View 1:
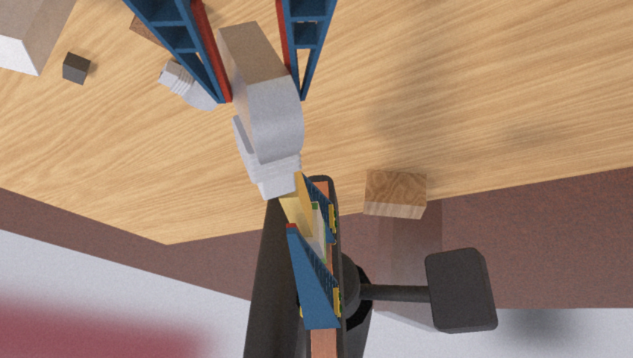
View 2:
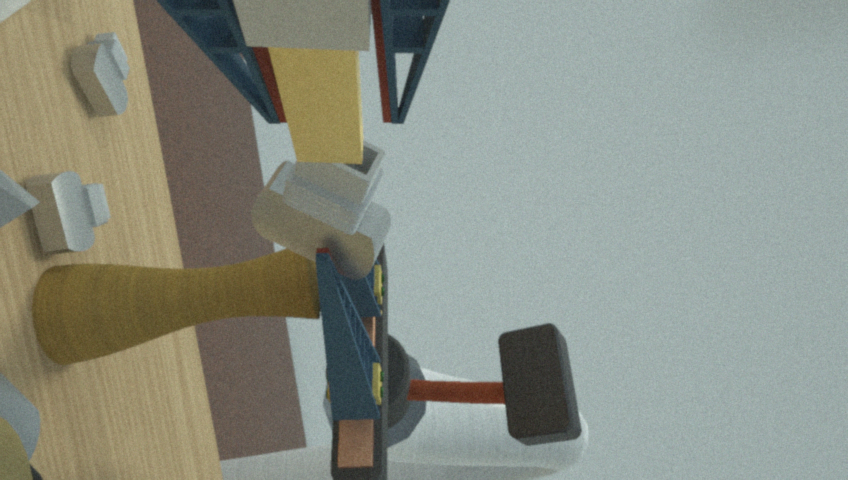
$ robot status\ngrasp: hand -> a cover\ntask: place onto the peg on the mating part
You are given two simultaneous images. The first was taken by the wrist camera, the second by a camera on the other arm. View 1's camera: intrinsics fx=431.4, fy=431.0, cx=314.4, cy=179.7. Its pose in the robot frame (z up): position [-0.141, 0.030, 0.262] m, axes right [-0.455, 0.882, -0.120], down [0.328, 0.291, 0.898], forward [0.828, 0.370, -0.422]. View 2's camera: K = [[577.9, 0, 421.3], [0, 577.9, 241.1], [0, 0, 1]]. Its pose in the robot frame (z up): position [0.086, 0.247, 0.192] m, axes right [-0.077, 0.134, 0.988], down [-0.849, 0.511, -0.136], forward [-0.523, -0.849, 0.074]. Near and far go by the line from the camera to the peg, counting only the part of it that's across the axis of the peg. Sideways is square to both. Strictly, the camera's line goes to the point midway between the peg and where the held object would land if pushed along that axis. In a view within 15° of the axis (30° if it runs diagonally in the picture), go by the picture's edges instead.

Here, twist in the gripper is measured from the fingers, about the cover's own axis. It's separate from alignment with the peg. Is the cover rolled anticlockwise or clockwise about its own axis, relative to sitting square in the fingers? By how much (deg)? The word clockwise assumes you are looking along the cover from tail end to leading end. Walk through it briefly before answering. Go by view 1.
Across its leading end, its midline runs from (256, 182) to (287, 172)
Square in the fingers, that would run from (255, 177) to (288, 176)
So it's rolled about 22° anticlockwise
=> Anticlockwise, 22 degrees
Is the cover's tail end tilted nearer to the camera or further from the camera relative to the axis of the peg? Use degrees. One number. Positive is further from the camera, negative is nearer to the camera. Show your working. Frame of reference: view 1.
If it were straight, the cover would be seen about 32° from end-on
It's seen about 44° from end-on
Its tail end leans 44 - 32 = 12° further from the camera, so its leading end points nearer to the camera
=> 12
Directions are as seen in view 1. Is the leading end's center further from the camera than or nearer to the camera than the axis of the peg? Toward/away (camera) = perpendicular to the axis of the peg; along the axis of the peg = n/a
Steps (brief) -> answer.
View 1: leading end at (271, 177), peg at (288, 179)
View 2: leading end at (343, 149), peg at (330, 149)
Let g be the gap along the axis, d the offset away from view 1's camera, and s the offset to the right in view 1
s ≈ -6.4 mm
In view 1 it looks 3.6 mm out along the axis: 0.51 g + 0.86 d + 0.03 s = 3.6
In view 2 it looks 0.5 mm out along the axis: 0.55 g - 0.43 d + 0.72 s = 0.5
Solving: g = 8.7 mm, d = -0.8 mm
=> Nearer
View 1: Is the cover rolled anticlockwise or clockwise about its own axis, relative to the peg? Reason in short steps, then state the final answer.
Across its leading end, its midline runs from (256, 182) to (287, 172)
Matched to the peg, that would run from (255, 177) to (288, 176)
So it's rolled about 21° anticlockwise
=> Anticlockwise
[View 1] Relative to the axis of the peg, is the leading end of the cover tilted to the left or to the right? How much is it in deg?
Left, 10 degrees
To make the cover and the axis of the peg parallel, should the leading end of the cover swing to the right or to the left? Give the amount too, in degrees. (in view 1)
Right, 10 degrees
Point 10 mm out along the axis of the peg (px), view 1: (284, 168)
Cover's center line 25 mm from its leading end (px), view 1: (264, 133)
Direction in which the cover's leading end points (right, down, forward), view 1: [0.04, 0.68, 0.74]
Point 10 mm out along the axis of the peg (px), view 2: (333, 167)
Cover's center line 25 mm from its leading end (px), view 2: (330, 194)
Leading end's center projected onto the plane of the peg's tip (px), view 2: (342, 133)
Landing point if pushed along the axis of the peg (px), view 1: (275, 186)
